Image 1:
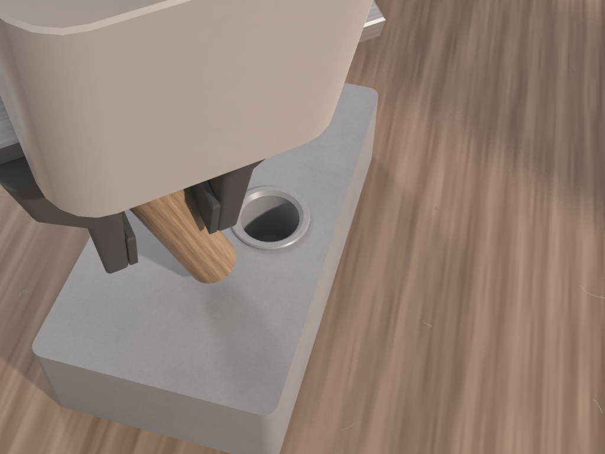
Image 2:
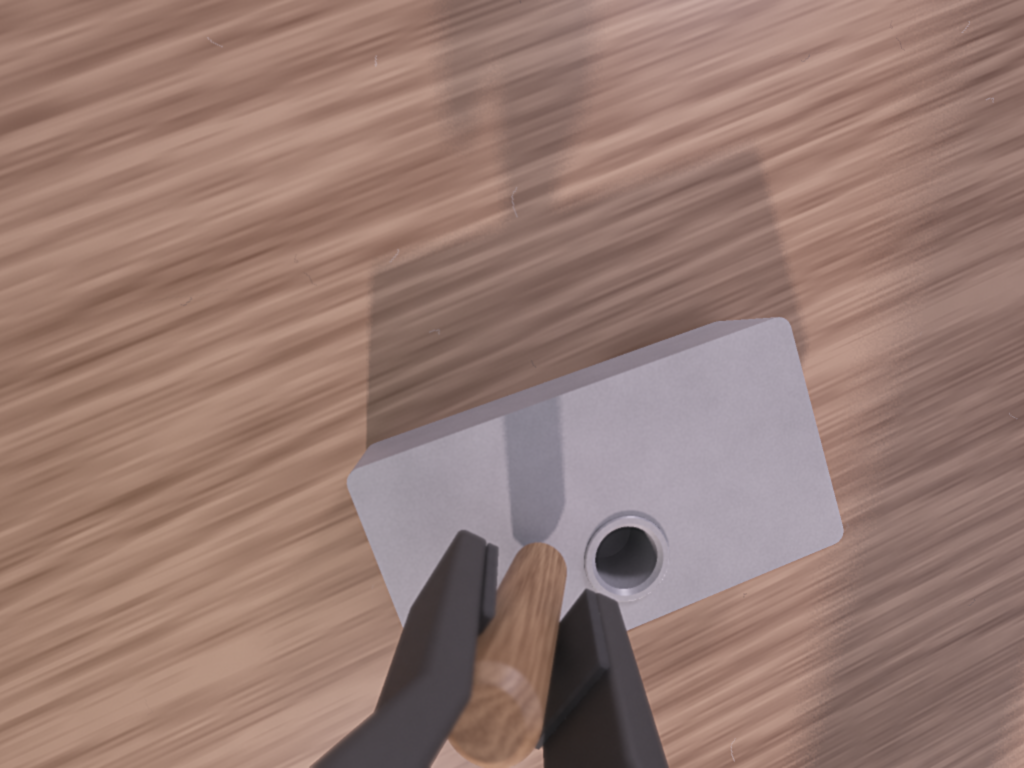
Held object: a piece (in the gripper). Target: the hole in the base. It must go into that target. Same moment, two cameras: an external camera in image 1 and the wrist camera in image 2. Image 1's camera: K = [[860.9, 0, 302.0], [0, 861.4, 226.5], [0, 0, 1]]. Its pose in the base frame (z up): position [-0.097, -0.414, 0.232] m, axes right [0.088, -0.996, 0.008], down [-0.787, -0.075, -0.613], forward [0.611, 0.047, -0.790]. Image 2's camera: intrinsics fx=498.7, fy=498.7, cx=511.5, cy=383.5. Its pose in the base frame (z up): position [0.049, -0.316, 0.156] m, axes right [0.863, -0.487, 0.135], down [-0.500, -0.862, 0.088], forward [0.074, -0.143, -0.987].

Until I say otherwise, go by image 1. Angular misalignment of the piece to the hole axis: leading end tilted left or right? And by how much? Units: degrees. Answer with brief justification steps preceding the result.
Leading end at (214, 263)
30 mm back along its center line: (172, 214)
If it were straight, that would be at (206, 194)
The difference has a component of 35.0 px left
At about 3.99 px/mm, that's 35.0 / 3.99 = 8.8 mm
Its tail end leans asin(8.8 / 30) = 17° that way, so its leading end points right
Answer: Right, 17°
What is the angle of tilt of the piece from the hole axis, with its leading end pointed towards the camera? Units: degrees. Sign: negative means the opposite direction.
-8
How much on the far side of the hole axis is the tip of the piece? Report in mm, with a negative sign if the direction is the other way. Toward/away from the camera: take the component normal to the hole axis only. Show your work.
Image 1: leading end at (214, 263), hole at (269, 215)
Image 2: leading end at (540, 568), hole at (628, 559)
Let g be the gap along the axis, d the offset away from image 1's camera, and s the offset to the right in image 1
s ≈ -16.9 mm
In image 1 it looks -12.8 mm out along the axis: 0.62 g + 0.78 d + 0.04 s = -12.8
In image 2 it looks -18.6 mm across the axis (right is positive): 1.0 d + 0.02 s = -18.6
Solving: g = 3.4 mm, d = -18.3 mm
Answer: -18.3
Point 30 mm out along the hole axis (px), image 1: (267, 146)
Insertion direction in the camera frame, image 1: [-0.01, 0.61, 0.79]
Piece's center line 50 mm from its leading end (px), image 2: (505, 668)
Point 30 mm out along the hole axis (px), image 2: (680, 621)
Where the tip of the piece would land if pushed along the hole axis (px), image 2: (537, 561)
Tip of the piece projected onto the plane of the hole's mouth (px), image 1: (215, 270)
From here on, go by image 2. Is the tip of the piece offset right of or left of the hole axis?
Left
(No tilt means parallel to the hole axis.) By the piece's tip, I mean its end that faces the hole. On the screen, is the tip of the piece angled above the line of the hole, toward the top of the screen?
No
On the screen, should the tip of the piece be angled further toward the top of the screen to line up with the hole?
Yes
